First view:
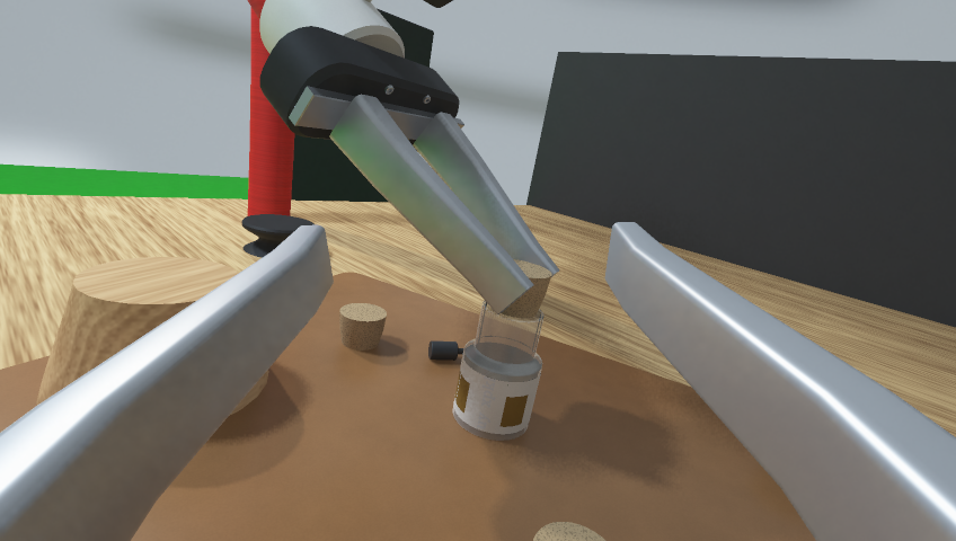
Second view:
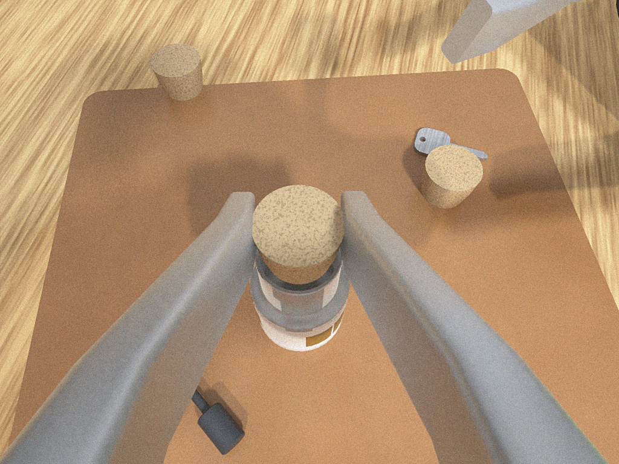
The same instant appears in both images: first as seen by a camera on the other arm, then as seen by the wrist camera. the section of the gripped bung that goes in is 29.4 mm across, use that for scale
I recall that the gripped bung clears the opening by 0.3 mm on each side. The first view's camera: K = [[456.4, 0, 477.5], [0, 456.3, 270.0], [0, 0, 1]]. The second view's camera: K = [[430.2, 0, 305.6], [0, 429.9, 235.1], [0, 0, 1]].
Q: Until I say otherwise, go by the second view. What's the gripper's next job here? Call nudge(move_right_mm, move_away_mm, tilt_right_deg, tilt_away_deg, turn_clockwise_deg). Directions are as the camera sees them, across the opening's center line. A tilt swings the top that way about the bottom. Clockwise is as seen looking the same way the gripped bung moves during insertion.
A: nudge(-0.1, 0.0, 0, 0, 0)
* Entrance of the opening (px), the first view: (513, 308)
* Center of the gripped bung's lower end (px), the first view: (513, 308)
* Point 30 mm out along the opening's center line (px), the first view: (524, 254)
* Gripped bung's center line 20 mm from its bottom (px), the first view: (521, 272)
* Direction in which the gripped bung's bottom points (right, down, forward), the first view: [-0.18, 0.94, 0.28]
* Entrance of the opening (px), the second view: (298, 253)
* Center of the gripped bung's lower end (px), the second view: (299, 253)
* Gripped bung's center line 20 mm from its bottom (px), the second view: (298, 227)
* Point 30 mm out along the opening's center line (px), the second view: (297, 212)
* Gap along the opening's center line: 0.2 mm
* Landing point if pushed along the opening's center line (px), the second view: (299, 253)
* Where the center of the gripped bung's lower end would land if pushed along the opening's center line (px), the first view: (513, 308)
